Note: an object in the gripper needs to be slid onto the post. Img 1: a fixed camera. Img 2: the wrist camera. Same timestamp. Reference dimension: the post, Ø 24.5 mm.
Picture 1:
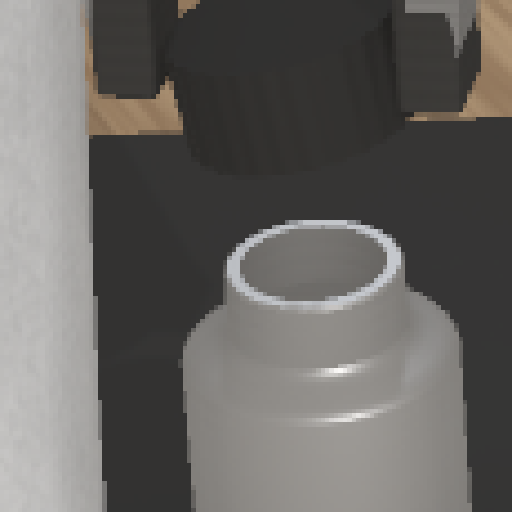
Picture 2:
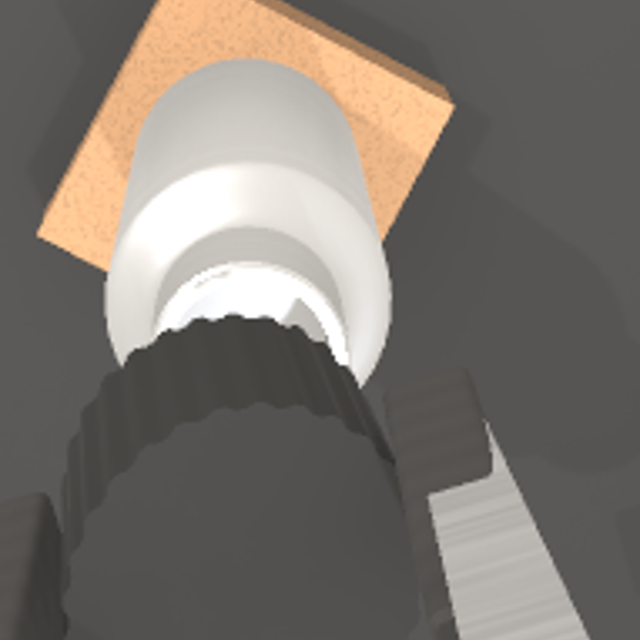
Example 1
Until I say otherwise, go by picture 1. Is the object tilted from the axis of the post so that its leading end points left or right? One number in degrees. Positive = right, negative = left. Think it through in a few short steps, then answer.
Leading end at [304, 119]
10 mm back along its center line: [287, 51]
If it were straight, that would be at [299, 52]
The difference has a component of 11.7 px left
At about 7.63 px/mm, that's 11.7 / 7.63 = 1.5 mm
Its rear end leans asin(1.5 / 10) = 9° that way, so its leading end points right
Answer: 9

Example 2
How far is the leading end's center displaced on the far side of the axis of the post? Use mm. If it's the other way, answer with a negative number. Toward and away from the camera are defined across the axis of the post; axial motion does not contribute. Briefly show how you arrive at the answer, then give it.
Picture 1: leading end at [304, 119], post at [313, 263]
Picture 2: leading end at [223, 475], post at [249, 364]
Let g be the gap along the axis, d the offset away from picture 1's camera, and s the offset to the right in picture 1
s ≈ 0.3 mm
In picture 1 it looks 18.7 mm out along the axis: 0.87 g + 0.5 d = 18.7
In picture 2 it looks -2.8 mm across the axis (right is positive): 0.52 d - 0.86 s = -2.8
Solving: g = 24.3 mm, d = -4.9 mm
Answer: -4.9

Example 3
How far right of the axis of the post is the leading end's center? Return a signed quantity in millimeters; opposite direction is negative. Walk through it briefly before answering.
Leading end at [304, 119], post at [313, 263]
Gap along the axis ≈ 24.4 mm
Pushed straight on, it lands at [317, 281]
Its miss has a component of 2.3 px right
Scale that way ≈ 7.45 px/mm
Offset = 2.3 / 7.45 = 0.3 mm
Answer: 0.3

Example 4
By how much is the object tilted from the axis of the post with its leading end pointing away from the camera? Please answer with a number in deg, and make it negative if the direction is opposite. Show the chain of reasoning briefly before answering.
Leading end at [304, 119]
10 mm back along its center line: [287, 51]
If it were straight, that would be at [299, 52]
The difference has a component of 2.2 px farther from the camera
At about 3.57 px/mm, that's 2.2 / 3.57 = 0.6 mm
Its rear end leans asin(0.6 / 10) = 3° that way, so its leading end points closer to the camera
Answer: -3
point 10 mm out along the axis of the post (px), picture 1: [308, 197]
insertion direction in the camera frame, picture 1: [0.07, 0.90, 0.42]
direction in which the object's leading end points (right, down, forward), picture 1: [0.22, 0.90, 0.37]
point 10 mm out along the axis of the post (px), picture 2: [250, 419]
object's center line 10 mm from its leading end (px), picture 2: [240, 549]
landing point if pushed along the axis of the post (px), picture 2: [225, 332]

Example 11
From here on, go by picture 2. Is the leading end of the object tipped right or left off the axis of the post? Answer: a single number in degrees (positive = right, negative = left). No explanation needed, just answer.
-9

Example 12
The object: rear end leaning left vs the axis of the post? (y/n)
no
